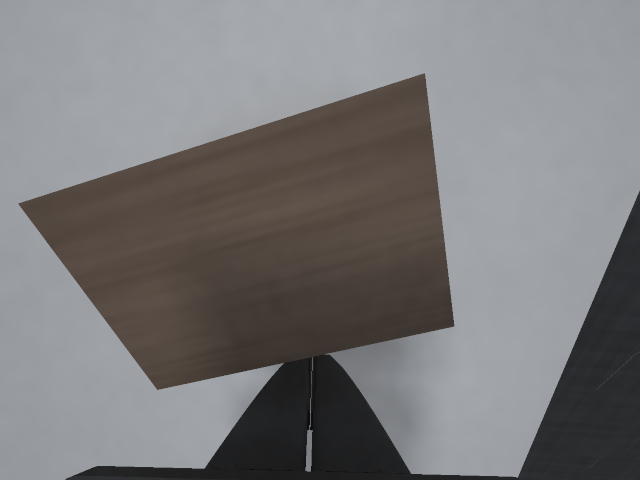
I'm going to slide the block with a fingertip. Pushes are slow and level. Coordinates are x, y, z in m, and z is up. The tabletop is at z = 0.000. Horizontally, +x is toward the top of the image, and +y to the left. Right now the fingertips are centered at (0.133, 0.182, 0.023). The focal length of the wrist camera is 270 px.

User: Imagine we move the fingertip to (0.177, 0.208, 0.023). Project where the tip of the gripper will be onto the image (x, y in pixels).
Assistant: (236, 268)

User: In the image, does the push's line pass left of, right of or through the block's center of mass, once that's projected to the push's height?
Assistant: Left of it

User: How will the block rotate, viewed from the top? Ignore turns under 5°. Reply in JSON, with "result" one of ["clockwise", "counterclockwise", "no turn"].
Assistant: {"result": "clockwise"}

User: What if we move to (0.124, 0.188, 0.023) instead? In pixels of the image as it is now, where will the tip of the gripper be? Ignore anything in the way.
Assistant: (299, 377)
